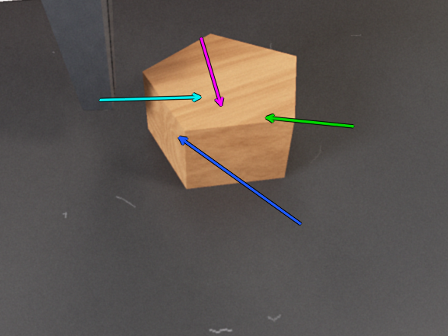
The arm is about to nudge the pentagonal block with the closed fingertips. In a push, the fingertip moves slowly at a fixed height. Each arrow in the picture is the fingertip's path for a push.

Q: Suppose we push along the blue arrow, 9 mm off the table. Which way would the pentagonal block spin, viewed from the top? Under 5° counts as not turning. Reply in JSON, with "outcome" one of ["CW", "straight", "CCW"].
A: {"outcome": "CW"}
